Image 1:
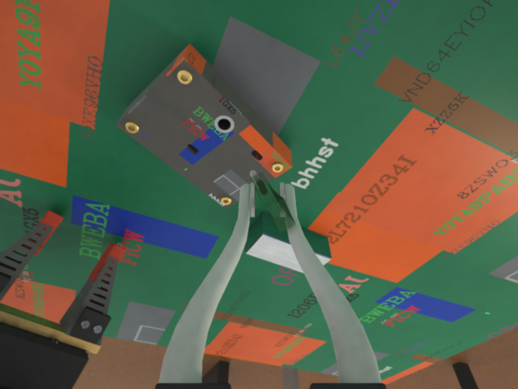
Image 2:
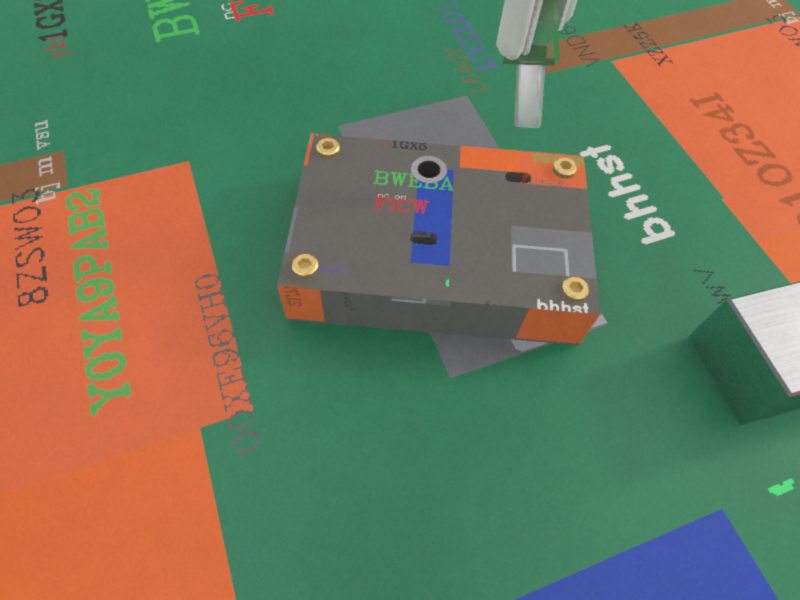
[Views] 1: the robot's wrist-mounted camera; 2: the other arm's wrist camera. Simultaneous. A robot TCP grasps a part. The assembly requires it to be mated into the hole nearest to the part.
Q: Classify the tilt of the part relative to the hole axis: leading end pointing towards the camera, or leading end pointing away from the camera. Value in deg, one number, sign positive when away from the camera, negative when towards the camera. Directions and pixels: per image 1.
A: 22

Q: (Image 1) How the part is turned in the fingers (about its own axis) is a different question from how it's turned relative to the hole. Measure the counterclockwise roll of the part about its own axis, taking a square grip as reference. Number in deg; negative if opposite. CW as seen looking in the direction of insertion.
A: 24

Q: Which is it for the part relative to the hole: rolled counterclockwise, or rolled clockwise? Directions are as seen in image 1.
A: clockwise

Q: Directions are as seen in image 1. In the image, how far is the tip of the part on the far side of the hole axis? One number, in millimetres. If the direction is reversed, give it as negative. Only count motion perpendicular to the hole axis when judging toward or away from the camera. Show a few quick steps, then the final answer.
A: Image 1: leading end at (254, 175), hole at (256, 155)
Image 2: leading end at (527, 125), hole at (518, 176)
Let g be the gap along the axis, d the offset away from image 1's camera, and s the offset to the right in image 1
s ≈ -1.0 mm
In image 1 it looks 9.3 mm out along the axis: 0.59 g + 0.81 d = 9.3
In image 2 it looks 11.6 mm out along the axis: 0.69 g - 0.34 d + 0.64 s = 11.6
Solving: g = 17.2 mm, d = -1.1 mm
=> -1.1
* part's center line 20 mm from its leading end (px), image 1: (264, 191)
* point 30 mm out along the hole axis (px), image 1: (255, 197)
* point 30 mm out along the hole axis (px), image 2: (548, 79)
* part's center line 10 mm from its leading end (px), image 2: (530, 80)
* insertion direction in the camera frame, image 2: [-0.03, 0.50, 0.86]
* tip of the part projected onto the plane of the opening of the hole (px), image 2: (512, 176)
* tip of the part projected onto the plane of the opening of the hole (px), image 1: (254, 153)
